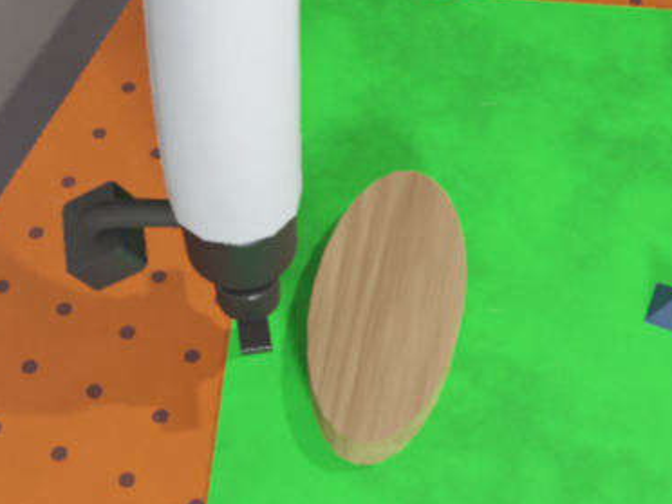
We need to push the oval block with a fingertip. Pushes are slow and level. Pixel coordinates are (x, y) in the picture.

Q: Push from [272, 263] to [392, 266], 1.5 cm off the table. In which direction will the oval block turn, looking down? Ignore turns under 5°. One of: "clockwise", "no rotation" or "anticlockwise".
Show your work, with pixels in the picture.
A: In the picture, it goes mostly right.
The center of mass is at [386, 312].
The push's line passes above the center of mass.
Pushing right, above the center of mass, turns it clockwise.
Answer: clockwise
